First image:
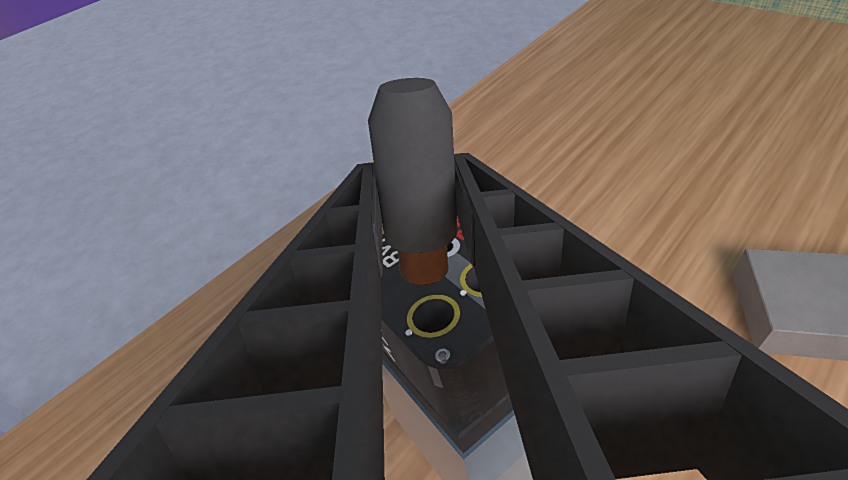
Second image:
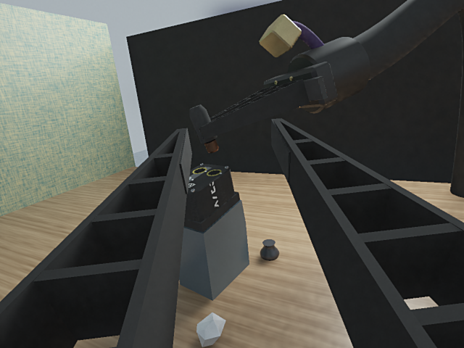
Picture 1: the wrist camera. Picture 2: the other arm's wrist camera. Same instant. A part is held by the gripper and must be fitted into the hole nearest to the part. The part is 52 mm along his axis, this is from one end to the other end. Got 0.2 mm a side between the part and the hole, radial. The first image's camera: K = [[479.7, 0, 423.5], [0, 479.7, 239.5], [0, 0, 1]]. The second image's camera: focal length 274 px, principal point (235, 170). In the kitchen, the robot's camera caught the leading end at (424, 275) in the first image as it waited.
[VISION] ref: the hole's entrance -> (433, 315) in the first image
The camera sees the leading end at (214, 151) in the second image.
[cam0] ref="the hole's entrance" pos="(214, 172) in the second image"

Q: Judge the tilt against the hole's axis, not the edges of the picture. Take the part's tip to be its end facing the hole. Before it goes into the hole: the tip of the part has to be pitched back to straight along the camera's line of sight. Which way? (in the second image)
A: Away from the lens
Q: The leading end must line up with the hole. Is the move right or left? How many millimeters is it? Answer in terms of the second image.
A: Left, 5.0 mm
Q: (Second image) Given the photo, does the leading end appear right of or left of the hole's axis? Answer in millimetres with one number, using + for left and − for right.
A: -5.0
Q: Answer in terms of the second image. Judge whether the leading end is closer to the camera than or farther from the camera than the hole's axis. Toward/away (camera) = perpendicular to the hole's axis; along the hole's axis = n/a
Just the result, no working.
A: Farther
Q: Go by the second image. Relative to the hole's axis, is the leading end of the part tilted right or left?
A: Right
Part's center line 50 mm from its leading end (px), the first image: (407, 94)
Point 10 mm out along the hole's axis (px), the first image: (427, 294)
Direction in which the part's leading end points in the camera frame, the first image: [0.08, 0.85, 0.53]
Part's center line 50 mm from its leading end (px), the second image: (196, 108)
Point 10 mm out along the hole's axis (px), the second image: (212, 164)
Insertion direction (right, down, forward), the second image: [0.17, 0.91, 0.38]
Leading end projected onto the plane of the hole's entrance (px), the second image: (218, 170)
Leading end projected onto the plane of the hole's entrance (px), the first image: (440, 328)
